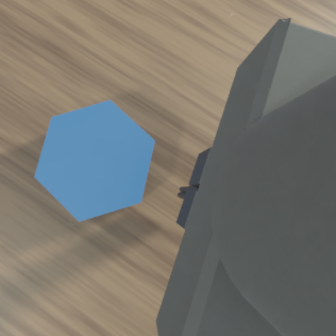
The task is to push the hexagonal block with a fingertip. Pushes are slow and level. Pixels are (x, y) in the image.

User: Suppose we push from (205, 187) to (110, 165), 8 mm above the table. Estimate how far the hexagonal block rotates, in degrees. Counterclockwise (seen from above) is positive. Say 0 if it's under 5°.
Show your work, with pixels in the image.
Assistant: In the image, it goes mostly left.
The center of mass is at (98, 161).
The push's line passes through the center of mass.
Pushing left, through the center of mass, slides it with almost no turn.
Answer: 0
